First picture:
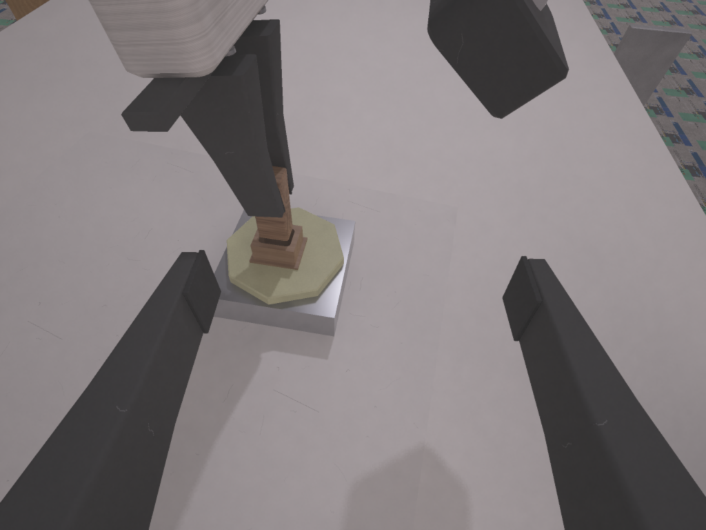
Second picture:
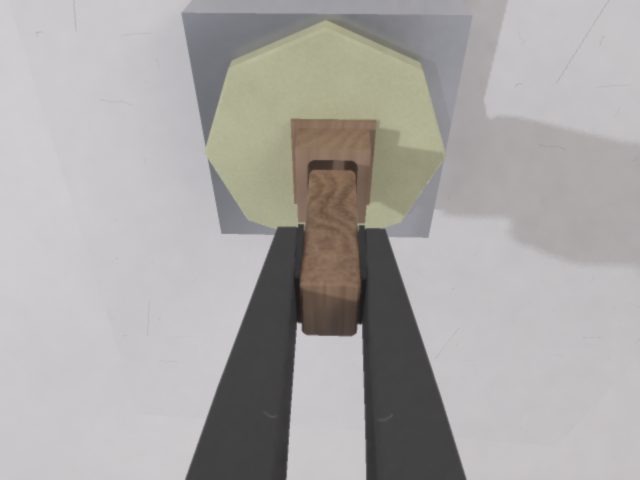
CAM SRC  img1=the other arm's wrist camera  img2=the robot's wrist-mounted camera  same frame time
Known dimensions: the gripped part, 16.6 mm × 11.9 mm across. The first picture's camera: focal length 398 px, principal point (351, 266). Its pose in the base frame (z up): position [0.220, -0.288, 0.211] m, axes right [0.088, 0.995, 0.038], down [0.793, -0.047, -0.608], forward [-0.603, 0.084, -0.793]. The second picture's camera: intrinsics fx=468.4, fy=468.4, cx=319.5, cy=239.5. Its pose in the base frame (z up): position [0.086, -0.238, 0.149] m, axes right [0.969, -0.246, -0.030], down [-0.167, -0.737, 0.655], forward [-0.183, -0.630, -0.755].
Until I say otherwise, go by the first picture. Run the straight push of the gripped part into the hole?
Yes. It's lined up and straight, so push it straight in.
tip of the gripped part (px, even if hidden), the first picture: (276, 231)
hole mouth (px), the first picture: (276, 235)
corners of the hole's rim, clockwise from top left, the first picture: (264, 224), (295, 229), (289, 247), (257, 242)
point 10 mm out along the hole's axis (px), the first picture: (274, 223)
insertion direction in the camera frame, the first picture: [-0.04, 0.61, 0.79]
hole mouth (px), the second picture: (332, 188)
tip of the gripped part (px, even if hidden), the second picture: (332, 195)
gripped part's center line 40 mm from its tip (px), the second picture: (329, 307)
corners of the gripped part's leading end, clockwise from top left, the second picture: (311, 170), (353, 171), (350, 218), (312, 217)
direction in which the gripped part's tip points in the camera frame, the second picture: [0.03, -0.65, 0.76]
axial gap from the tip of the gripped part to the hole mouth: 3 mm
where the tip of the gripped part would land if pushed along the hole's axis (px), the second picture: (332, 188)
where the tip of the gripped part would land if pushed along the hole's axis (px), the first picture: (276, 235)
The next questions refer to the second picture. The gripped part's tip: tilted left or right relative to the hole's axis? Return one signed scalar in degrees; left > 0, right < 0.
0
